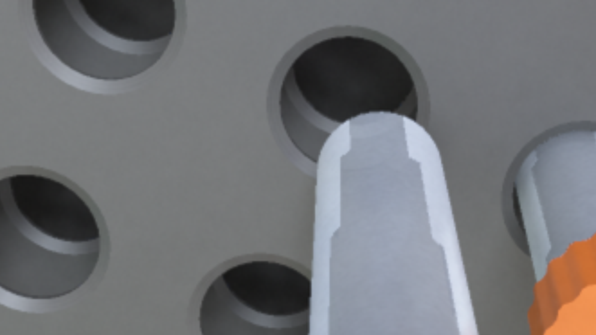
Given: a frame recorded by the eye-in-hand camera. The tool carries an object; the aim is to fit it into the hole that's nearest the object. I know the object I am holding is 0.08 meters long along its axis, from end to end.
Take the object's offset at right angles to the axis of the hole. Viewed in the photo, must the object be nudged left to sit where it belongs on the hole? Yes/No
Yes
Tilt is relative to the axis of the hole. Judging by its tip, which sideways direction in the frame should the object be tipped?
Right
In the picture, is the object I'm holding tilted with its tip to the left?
Yes
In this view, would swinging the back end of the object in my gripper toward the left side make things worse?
No
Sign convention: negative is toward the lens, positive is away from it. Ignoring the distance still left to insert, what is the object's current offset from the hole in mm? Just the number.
6.1
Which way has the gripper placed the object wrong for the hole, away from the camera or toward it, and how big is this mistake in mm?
Away from the camera, 6.1 mm.
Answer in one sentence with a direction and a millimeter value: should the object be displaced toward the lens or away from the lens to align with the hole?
It should be displaced 6.1 mm toward the lens.
